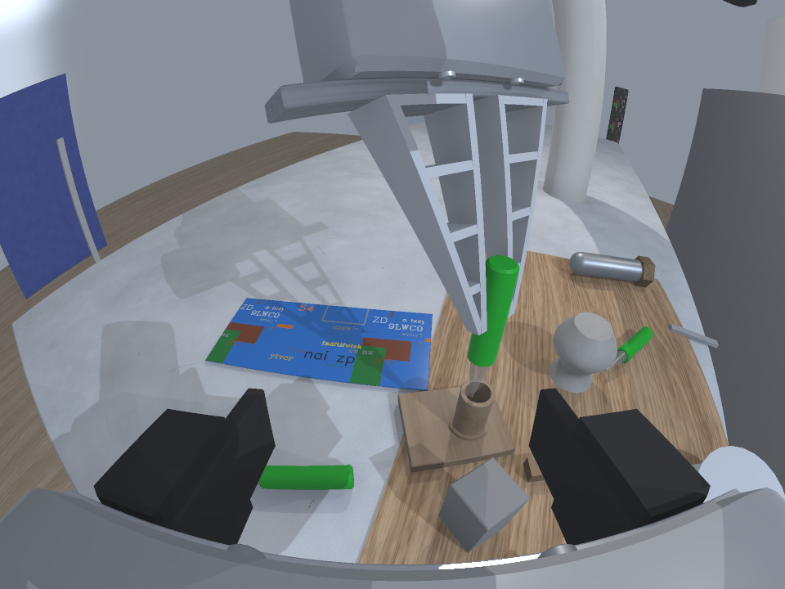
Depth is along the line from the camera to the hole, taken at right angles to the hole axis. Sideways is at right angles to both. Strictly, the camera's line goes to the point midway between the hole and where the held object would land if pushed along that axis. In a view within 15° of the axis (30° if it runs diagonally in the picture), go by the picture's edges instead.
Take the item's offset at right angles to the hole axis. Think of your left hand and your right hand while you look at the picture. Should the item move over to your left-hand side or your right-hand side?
It should move over to the right-hand side.
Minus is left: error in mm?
-2.8 mm
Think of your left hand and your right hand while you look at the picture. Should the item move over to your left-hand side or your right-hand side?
It should move over to the right-hand side.
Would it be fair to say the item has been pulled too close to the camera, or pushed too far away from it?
pulled
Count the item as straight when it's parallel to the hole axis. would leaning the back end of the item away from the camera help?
no
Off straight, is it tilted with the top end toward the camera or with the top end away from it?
Top away
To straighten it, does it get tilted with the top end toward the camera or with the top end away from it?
Top toward
